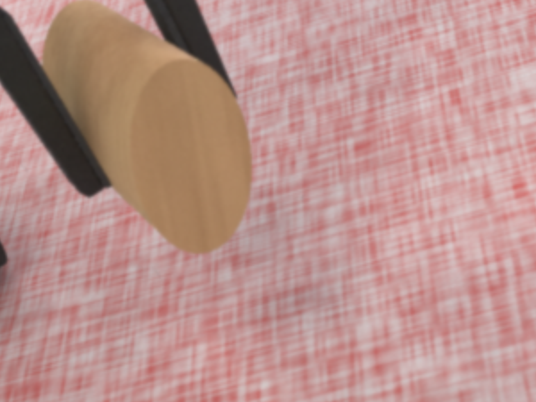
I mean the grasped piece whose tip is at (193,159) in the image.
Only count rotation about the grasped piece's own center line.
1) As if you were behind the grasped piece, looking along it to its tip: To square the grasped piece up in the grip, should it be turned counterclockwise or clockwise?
Clockwise
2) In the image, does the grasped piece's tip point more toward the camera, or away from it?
Toward
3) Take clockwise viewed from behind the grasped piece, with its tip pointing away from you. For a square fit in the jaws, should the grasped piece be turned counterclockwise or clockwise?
Clockwise
